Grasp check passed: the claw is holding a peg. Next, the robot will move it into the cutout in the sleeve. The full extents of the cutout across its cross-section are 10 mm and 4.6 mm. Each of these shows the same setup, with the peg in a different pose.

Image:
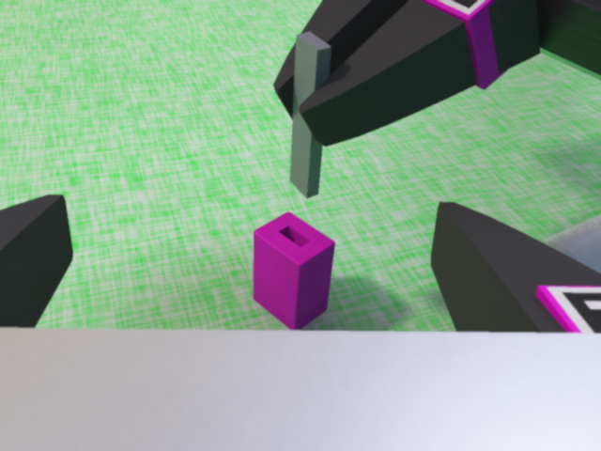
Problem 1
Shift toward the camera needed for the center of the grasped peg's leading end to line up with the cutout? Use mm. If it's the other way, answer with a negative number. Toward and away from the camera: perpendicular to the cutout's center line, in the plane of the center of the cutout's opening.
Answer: 2.3
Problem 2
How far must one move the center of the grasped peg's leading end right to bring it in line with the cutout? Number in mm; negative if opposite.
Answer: -1.9
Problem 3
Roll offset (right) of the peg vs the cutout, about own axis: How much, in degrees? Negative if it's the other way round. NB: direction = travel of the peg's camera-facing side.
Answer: -13
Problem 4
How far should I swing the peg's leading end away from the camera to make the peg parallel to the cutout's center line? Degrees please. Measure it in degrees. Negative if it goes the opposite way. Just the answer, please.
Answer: -4

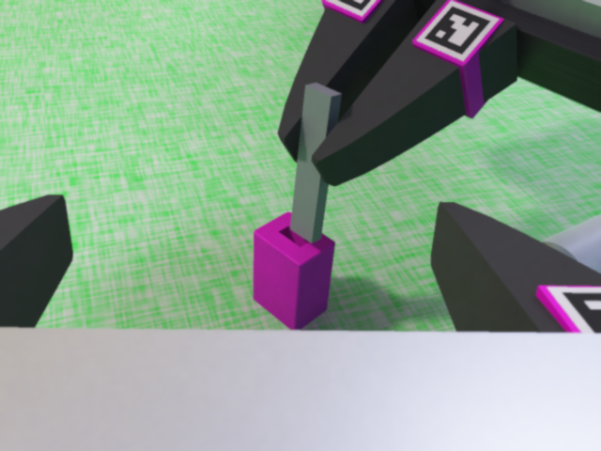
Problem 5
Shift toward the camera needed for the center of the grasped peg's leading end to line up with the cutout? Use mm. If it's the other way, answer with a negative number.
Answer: -2.1
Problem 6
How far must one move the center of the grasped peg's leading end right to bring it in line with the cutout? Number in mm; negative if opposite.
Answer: -3.4
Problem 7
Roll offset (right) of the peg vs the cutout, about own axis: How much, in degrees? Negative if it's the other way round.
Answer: -2
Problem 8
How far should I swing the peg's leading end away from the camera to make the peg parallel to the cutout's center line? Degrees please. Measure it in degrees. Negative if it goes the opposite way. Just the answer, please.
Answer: 6
